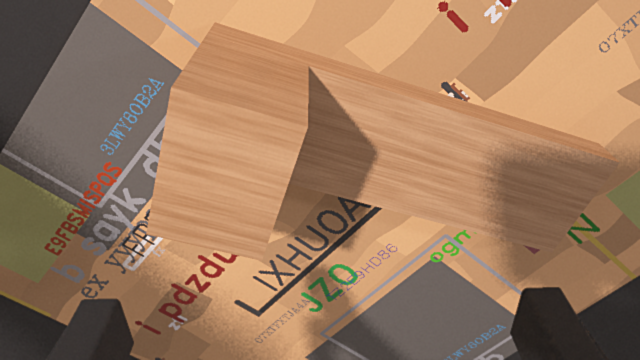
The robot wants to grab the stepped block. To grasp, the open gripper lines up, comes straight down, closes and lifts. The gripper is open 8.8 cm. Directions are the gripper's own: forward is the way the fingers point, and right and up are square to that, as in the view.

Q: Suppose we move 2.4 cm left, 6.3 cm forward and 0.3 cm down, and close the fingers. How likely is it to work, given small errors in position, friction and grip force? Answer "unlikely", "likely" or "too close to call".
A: likely

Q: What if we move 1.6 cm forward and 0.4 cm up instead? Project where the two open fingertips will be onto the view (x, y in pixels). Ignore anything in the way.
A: [145, 259] and [494, 251]

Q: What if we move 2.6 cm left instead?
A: [14, 324] and [401, 314]

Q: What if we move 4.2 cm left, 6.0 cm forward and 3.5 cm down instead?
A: [88, 264] and [324, 258]

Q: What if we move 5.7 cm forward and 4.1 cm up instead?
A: [160, 62] and [470, 55]
